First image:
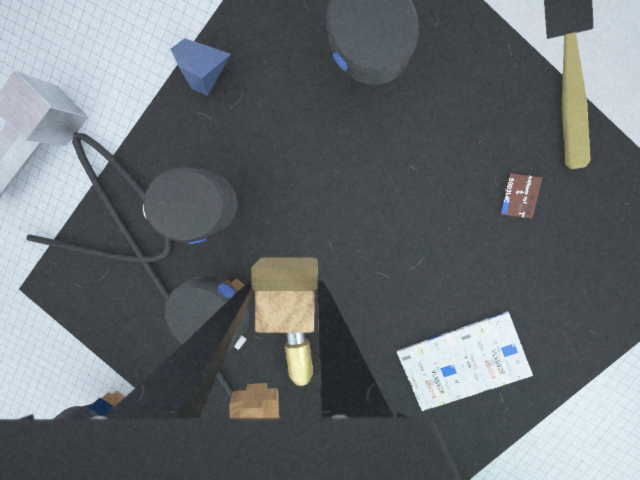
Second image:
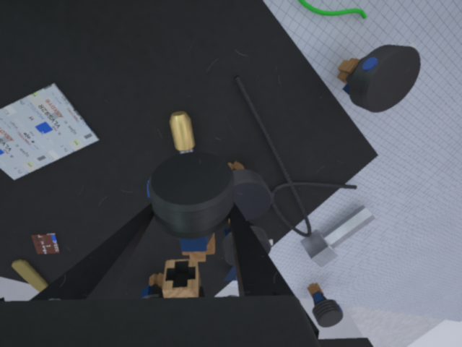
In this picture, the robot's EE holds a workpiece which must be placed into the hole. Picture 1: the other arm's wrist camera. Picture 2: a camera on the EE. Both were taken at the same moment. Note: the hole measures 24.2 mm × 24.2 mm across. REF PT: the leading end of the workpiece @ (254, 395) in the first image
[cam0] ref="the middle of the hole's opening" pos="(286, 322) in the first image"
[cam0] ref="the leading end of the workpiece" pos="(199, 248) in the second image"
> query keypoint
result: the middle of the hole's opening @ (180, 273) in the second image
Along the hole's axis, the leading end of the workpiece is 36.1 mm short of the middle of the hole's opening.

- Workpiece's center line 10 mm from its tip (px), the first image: (255, 413)
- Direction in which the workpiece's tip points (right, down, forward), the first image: [-0.03, -0.99, -0.10]
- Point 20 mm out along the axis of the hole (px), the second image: (179, 258)
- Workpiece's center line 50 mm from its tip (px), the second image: (194, 196)
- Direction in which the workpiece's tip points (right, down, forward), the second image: [-0.01, 0.82, 0.57]
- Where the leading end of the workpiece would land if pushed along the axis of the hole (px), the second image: (200, 277)
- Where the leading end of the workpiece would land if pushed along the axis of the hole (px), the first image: (253, 325)
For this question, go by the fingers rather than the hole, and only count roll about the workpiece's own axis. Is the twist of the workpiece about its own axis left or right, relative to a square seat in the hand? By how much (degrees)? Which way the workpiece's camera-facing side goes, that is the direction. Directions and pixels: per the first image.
0°
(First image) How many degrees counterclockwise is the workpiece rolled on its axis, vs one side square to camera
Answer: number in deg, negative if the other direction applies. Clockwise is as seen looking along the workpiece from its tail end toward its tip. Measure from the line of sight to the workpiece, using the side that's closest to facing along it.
9
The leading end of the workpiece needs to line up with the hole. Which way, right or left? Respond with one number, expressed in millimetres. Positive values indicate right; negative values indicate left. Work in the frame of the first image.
16.4
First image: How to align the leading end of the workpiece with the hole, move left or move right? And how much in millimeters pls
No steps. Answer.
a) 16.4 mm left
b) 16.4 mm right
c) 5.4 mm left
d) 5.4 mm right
b
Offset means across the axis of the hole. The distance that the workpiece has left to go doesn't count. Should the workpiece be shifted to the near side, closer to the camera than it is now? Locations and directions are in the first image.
No
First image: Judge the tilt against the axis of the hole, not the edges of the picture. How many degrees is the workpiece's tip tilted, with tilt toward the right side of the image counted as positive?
-2°
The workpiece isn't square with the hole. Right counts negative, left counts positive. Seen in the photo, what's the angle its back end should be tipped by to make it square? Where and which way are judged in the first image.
2°
